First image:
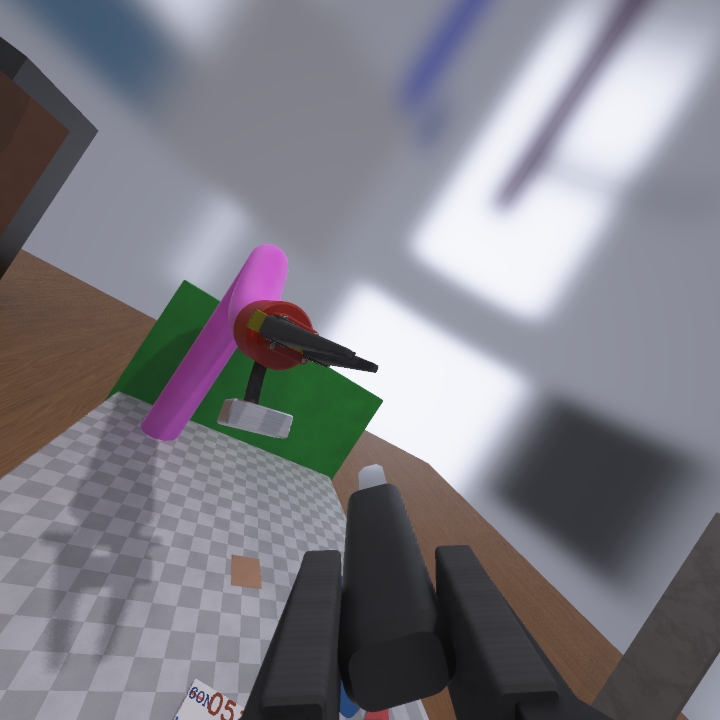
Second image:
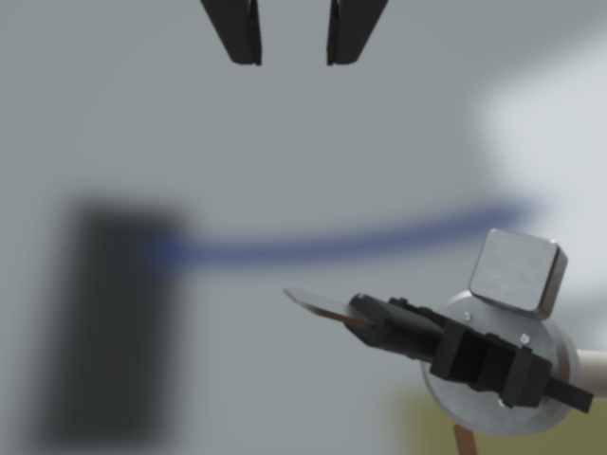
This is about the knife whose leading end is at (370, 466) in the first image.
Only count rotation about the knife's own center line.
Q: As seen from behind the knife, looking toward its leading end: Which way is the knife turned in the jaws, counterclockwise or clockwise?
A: counterclockwise
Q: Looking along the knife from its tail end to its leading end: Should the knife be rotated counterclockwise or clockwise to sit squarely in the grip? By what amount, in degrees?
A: clockwise, 13 degrees
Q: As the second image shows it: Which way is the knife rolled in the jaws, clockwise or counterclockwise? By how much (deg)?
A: clockwise, 13 degrees
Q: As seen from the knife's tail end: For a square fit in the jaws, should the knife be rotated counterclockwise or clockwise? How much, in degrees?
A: clockwise, 13 degrees
